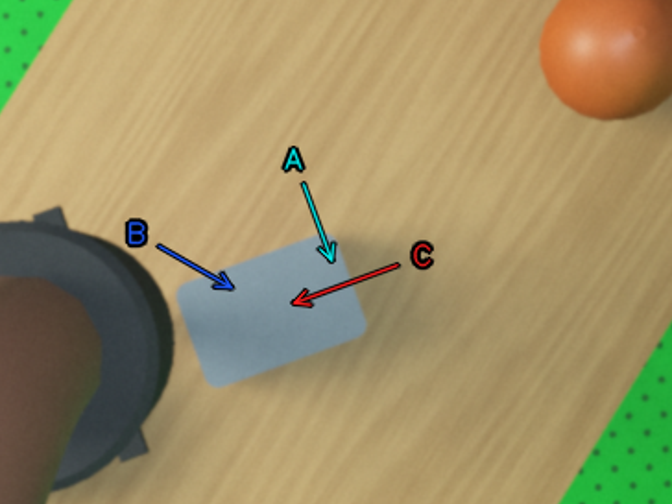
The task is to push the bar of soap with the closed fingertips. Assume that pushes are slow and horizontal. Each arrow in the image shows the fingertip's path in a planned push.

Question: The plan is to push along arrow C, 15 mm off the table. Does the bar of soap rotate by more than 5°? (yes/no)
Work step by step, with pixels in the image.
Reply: The push goes from [397, 265] to [294, 302].
In the image, it goes mostly left.
The center of mass is at [270, 309].
The push's line passes through the center of mass.
Pushing left, through the center of mass, slides it with almost no turn.
Answer: no
